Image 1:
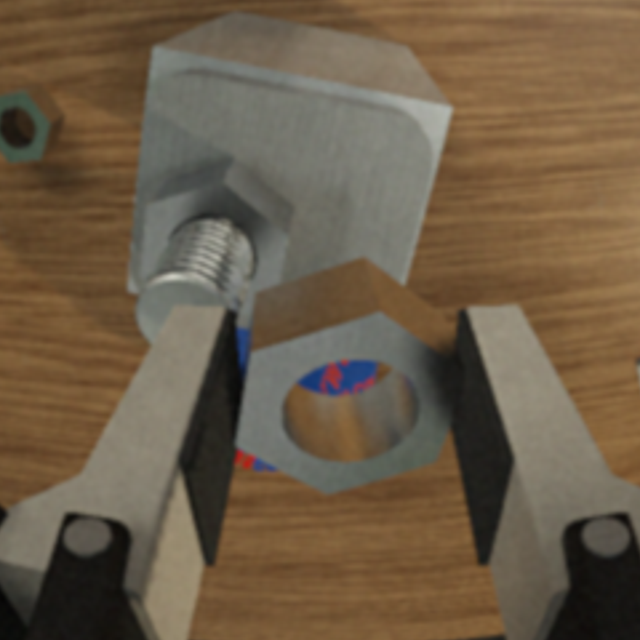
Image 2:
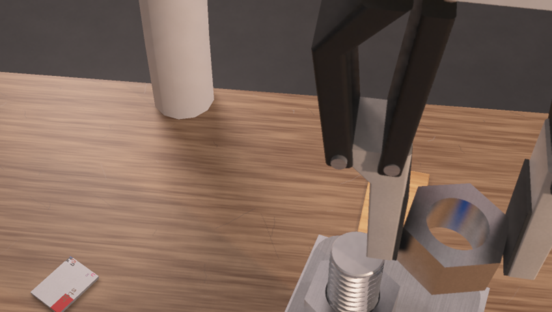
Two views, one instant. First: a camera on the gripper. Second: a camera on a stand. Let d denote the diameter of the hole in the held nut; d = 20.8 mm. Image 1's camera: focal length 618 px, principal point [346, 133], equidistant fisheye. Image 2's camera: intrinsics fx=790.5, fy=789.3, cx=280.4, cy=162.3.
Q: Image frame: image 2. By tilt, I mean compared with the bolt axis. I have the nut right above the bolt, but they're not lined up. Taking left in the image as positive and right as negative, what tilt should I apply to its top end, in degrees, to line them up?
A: 6°
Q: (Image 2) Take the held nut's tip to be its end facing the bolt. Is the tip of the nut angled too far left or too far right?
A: Too far left
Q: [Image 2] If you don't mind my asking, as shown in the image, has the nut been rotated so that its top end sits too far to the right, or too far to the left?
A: Its top end sits 6° too far to the right.
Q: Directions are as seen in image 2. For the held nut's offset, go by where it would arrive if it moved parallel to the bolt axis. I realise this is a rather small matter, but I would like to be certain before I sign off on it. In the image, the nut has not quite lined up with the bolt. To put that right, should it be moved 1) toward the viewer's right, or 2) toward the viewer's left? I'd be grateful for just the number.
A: 2
